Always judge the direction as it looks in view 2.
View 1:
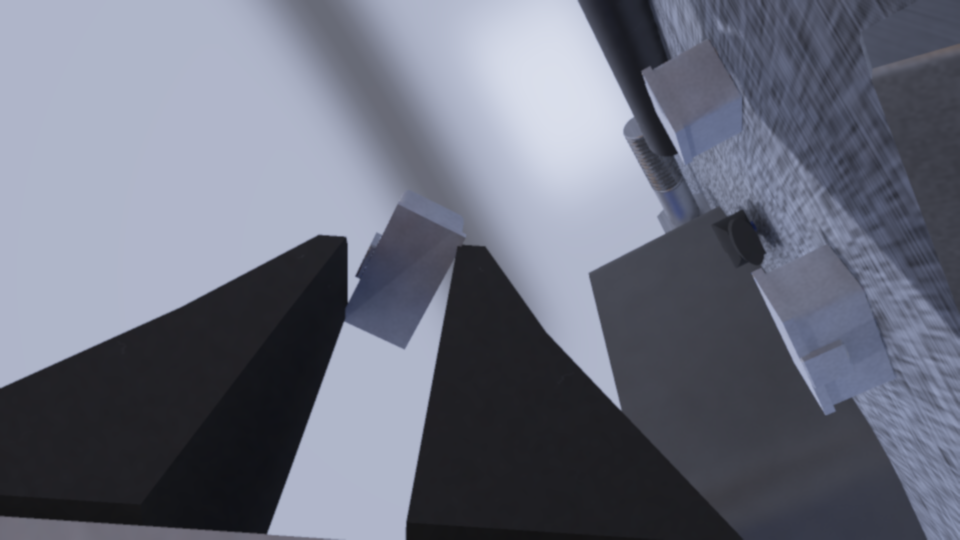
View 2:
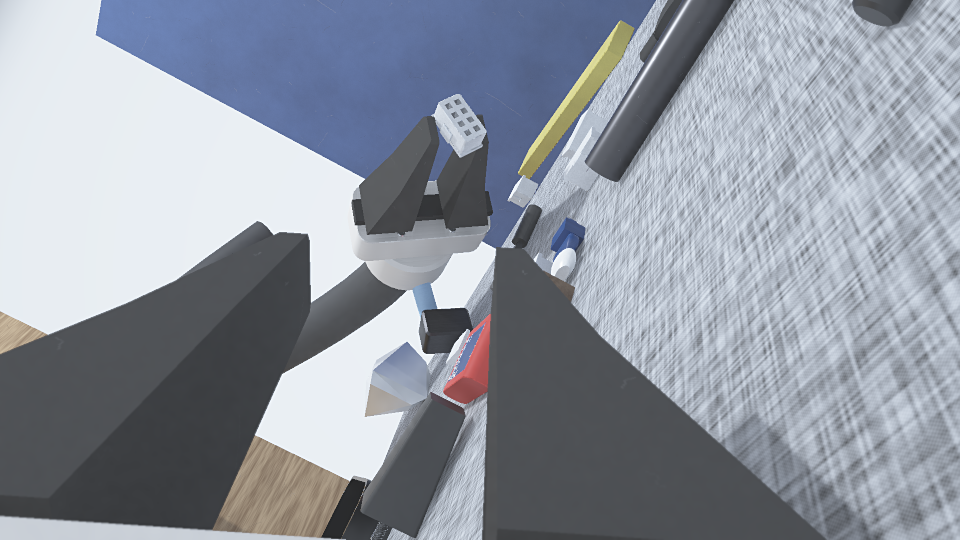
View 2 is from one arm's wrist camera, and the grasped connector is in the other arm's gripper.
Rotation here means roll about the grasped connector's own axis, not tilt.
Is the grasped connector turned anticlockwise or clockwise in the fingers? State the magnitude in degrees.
Anticlockwise, 24 deg
